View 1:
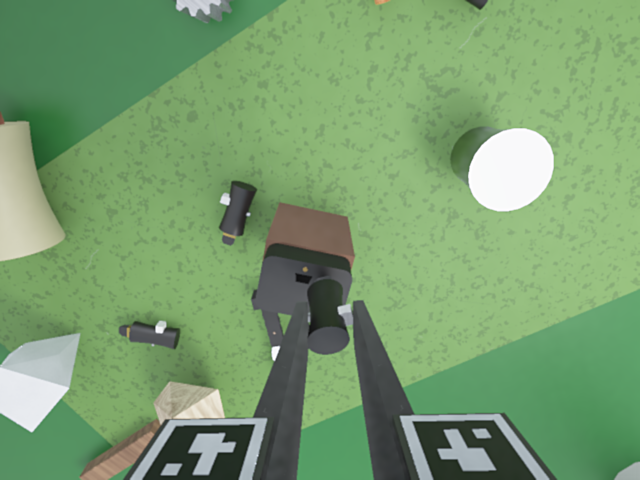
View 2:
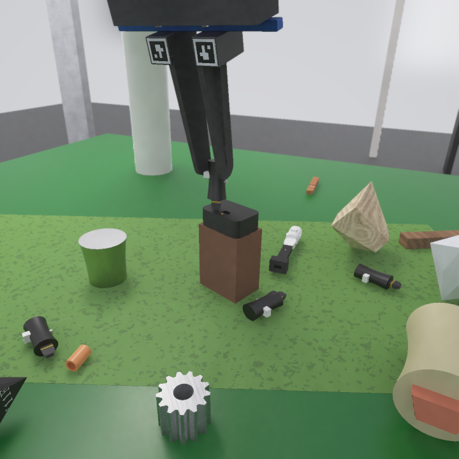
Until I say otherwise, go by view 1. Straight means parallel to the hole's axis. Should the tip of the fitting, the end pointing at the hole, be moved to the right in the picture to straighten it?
Yes
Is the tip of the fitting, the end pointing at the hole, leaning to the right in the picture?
No
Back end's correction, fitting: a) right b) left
b
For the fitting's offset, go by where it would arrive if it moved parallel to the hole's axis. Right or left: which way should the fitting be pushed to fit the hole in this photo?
It should be pushed to the left.
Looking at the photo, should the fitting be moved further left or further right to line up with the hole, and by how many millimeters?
Further left, 10 mm
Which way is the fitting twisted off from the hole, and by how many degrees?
Counterclockwise, 29°
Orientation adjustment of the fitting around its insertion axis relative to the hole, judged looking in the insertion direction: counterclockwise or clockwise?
clockwise
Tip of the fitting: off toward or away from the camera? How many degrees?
Toward, 5°
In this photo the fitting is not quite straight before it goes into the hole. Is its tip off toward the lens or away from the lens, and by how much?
Toward the lens, 5°
